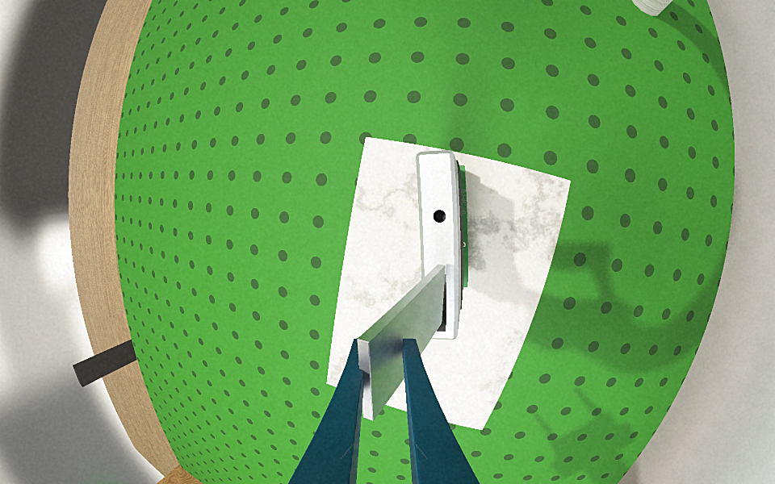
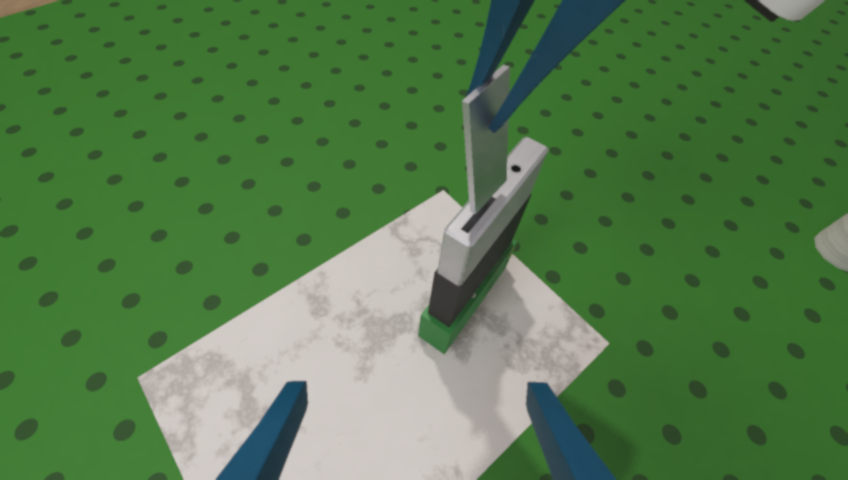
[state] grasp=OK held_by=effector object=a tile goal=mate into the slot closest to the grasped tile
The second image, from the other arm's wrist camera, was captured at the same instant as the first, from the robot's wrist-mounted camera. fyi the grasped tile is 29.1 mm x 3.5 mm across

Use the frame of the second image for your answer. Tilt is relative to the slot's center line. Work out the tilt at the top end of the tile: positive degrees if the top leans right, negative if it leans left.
-12°
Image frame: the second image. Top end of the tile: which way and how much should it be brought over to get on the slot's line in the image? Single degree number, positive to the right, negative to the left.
12°
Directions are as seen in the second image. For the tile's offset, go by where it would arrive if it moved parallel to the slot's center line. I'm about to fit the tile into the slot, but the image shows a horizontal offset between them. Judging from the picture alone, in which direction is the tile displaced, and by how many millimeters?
Right, 2.5 mm.
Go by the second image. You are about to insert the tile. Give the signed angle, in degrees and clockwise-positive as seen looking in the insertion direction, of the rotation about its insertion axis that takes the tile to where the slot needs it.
-4°
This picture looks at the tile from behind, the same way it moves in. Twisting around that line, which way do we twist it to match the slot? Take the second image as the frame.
Counterclockwise.
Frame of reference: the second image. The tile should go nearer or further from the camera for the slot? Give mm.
Nearer, 7.0 mm.
